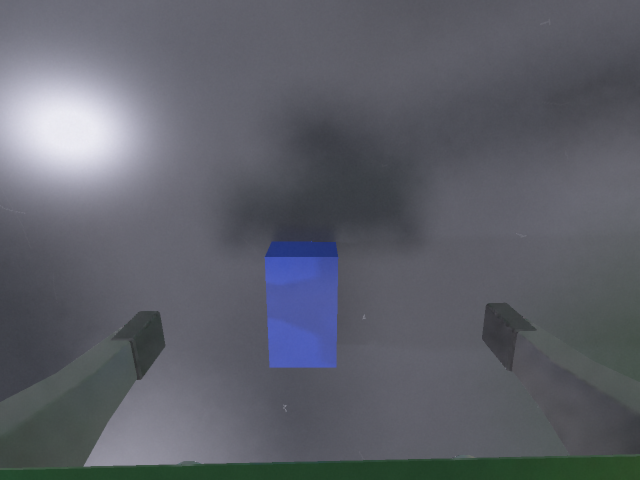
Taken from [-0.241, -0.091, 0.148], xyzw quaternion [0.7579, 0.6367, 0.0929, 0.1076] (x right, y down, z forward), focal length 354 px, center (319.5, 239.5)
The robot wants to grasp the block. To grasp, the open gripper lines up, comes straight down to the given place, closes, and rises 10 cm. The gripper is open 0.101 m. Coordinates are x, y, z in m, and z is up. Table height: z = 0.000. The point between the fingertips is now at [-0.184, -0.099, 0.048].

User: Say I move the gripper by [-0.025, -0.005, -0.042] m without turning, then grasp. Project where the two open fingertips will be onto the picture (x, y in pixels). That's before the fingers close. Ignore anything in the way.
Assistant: [175, 223] and [421, 217]

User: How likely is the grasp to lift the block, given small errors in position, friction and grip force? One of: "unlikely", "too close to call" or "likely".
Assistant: unlikely

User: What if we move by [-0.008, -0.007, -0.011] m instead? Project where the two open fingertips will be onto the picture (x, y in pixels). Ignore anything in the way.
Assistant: [150, 295] and [446, 288]

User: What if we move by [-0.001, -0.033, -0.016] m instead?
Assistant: [93, 316] and [371, 310]

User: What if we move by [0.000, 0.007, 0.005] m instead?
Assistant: [180, 333] and [514, 325]

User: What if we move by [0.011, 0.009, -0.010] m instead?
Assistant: [209, 337] and [496, 330]

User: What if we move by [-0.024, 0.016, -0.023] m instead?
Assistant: [212, 231] and [496, 224]

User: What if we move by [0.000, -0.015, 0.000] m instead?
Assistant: [118, 336] and [436, 328]

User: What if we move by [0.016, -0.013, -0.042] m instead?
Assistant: [185, 315] and [412, 310]
